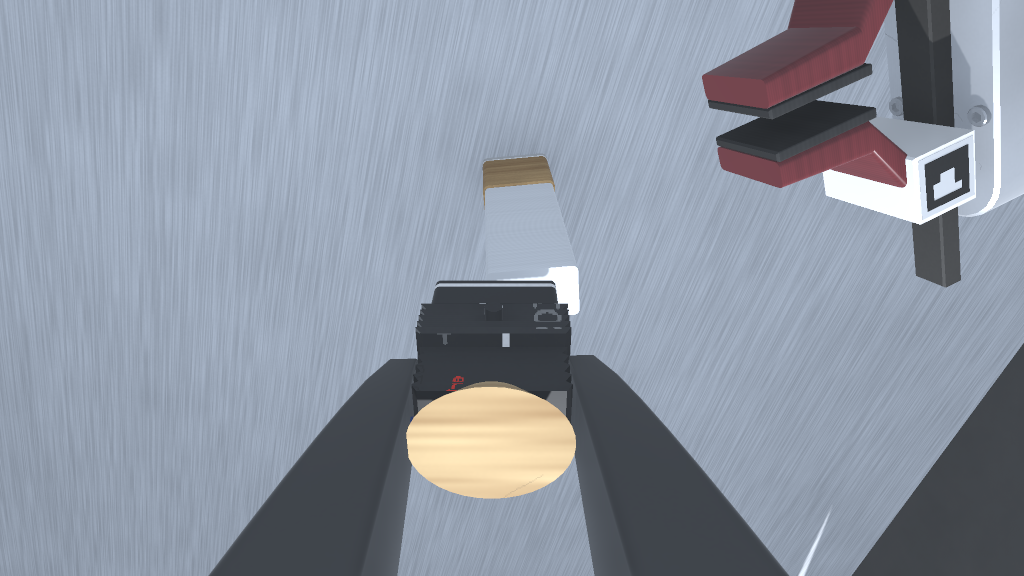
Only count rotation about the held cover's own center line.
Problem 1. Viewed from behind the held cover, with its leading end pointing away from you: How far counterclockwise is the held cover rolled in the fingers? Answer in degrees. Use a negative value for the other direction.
0
